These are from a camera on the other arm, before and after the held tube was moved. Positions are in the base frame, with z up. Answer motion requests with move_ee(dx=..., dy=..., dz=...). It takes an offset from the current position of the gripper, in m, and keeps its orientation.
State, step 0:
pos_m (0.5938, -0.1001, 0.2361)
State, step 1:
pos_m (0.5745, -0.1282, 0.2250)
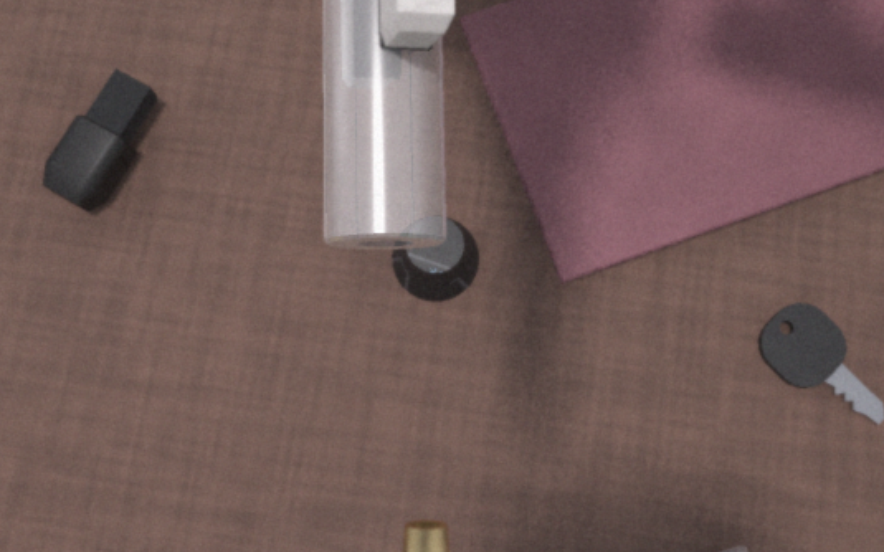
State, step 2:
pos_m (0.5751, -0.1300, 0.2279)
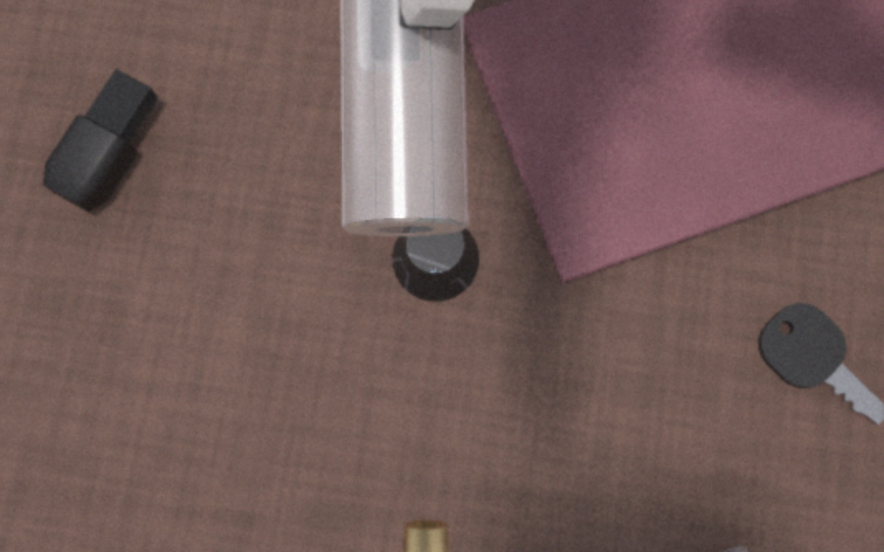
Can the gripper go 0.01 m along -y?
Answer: move_ee(dx=0.0000, dy=-0.0100, dz=0.0000)
